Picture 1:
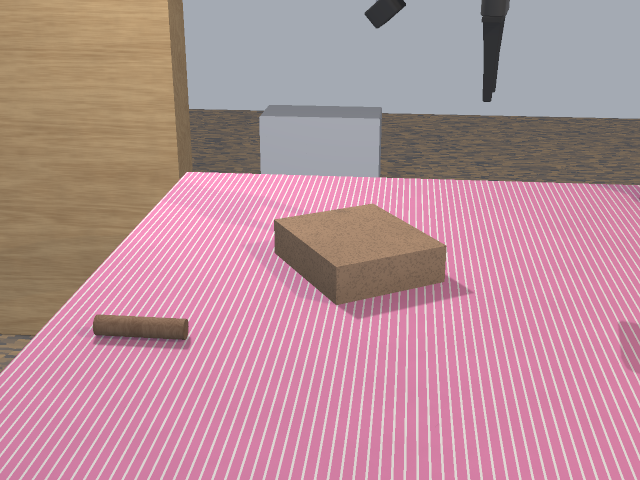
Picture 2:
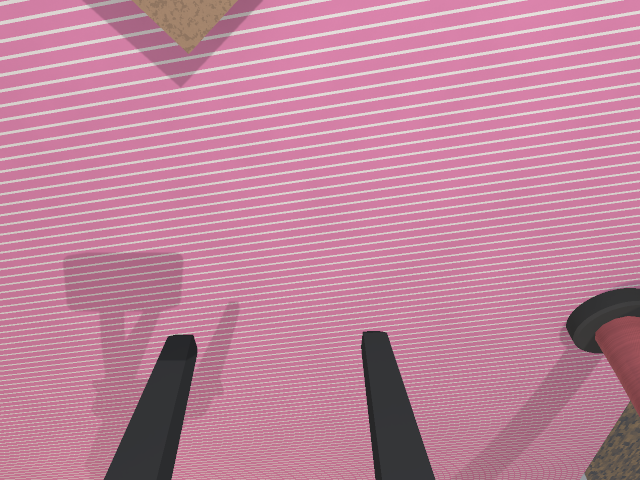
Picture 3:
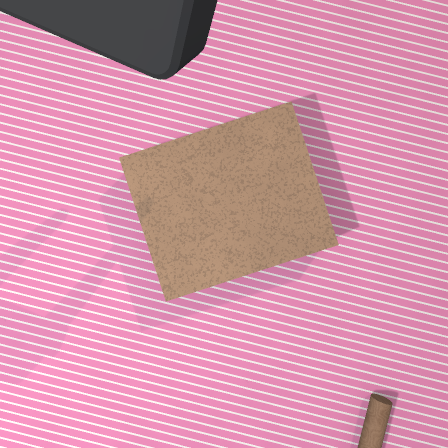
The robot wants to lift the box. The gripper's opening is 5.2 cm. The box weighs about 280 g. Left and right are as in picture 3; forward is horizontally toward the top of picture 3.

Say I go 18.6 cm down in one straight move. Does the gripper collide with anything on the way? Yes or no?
No
